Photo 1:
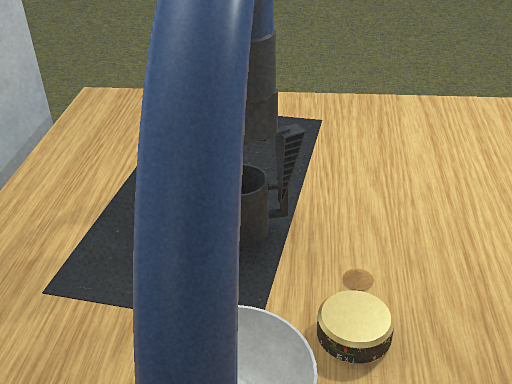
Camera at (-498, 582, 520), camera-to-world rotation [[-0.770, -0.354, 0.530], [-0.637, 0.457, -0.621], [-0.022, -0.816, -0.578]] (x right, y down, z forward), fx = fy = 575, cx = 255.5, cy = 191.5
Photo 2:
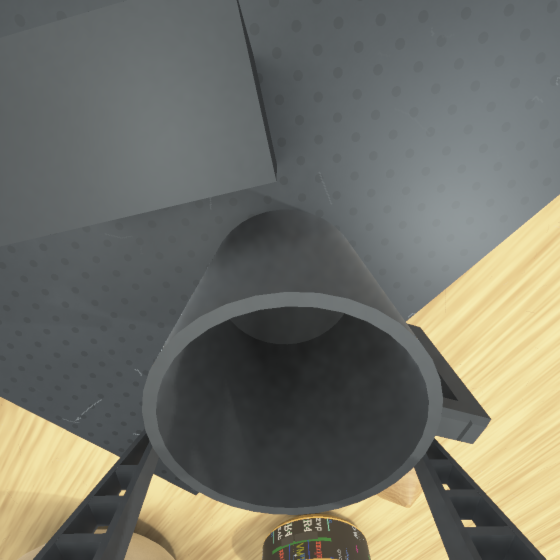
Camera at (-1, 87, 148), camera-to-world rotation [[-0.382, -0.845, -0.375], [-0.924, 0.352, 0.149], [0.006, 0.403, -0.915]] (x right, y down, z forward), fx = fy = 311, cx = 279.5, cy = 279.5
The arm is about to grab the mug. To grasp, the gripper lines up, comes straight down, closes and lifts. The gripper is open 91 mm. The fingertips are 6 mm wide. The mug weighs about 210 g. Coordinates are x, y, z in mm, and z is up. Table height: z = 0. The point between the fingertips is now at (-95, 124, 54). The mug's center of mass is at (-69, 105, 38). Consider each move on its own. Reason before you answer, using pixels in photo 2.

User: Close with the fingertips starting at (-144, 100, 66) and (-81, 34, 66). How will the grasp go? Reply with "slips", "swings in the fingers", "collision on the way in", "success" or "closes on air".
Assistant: Open fingertips: (380, 498) and (534, 329)
Their height above the table: 66 mm
Way in: clear.
The fingers overlap it by 11 mm from their tips.
Width at the pads: 11 mm
Once gripped, the pads press on it head-on.
Weight: about 210 g
Center of mass: (301, 325), 59 mm horizontally from the middle of where it's gripped
The pads can hold that.
Answer: success

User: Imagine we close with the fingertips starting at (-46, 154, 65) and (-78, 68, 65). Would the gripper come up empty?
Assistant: Open fingertips: (144, 365) and (422, 355)
Their height above the table: 65 mm
Way in: clear.
The fingers overlap it by 23 mm from their tips.
Width at the pads: 76 mm
Once gripped, the pads press on it head-on.
Weight: about 210 g
Center of mass: (301, 325), 9 mm horizontally from the middle of where it's gripped
The pads can hold that.
Answer: No

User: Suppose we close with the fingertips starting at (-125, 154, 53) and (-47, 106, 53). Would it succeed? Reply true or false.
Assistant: Open fingertips: (247, 474) and (280, 300)
Their height above the table: 53 mm
Way in: clear.
The fingers overlap it by 36 mm from their tips.
Width at the pads: 5 mm
Once gripped, the pads press on it head-on.
Weight: about 210 g
Center of mass: (301, 325), 37 mm horizontally from the middle of where it's gripped
The pads can hold that.
Answer: true

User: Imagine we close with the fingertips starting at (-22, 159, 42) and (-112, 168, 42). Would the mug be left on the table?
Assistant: Open fingertips: (121, 279) and (211, 444)
Their height above the table: 42 mm
Way in: clear.
Between the pads: nothing. They close 12 mm to the side of it.
Answer: Yes.

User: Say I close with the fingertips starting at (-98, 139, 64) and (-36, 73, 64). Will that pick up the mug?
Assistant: Open fingertips: (250, 450) and (370, 245)
Their height above the table: 64 mm
Way in: clear.
The fingers overlap it by 25 mm from their tips.
Width at the pads: 76 mm
Once gripped, the pads press on it head-on.
Weight: about 210 g
Center of mass: (301, 325), 2 mm horizontally from the middle of where it's gripped
The pads can hold that.
Answer: Yes.
